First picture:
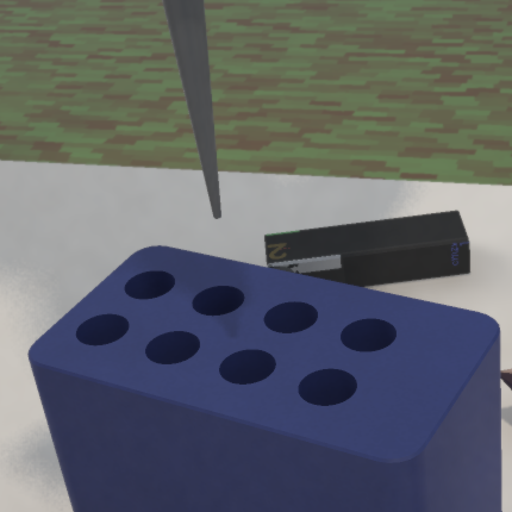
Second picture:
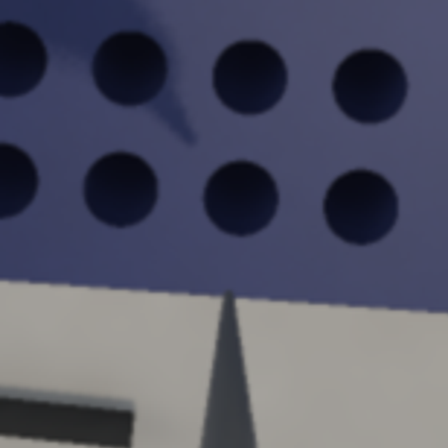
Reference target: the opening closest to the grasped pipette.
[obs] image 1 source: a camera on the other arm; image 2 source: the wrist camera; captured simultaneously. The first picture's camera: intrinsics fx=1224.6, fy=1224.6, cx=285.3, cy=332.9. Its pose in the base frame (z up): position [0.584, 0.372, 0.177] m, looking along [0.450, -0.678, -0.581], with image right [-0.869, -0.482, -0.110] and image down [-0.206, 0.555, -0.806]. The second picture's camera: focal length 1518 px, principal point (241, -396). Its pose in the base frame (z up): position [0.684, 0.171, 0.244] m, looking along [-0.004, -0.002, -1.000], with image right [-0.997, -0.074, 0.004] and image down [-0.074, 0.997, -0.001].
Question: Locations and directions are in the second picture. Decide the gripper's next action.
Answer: Shift the grasped pipette 1.4 mm to the right. Then push it straight in.
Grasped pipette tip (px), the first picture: (217, 216)
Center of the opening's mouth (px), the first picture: (247, 366)
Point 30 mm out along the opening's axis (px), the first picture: (221, 207)
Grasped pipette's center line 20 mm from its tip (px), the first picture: (198, 94)
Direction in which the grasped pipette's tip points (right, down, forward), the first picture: [0.10, 0.81, 0.58]
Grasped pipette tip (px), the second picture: (228, 296)
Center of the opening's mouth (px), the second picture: (241, 198)
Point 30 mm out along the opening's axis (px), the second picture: (242, 311)
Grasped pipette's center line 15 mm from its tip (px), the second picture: (228, 368)
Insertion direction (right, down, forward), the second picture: [0.00, 0.00, 1.00]
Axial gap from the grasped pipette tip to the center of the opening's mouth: 27.8 mm
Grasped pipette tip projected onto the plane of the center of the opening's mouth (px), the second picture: (229, 193)
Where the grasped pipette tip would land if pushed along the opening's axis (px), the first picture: (241, 362)

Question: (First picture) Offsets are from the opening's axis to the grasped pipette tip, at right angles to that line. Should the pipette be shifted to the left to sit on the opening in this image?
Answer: No

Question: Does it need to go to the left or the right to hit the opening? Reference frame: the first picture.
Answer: right
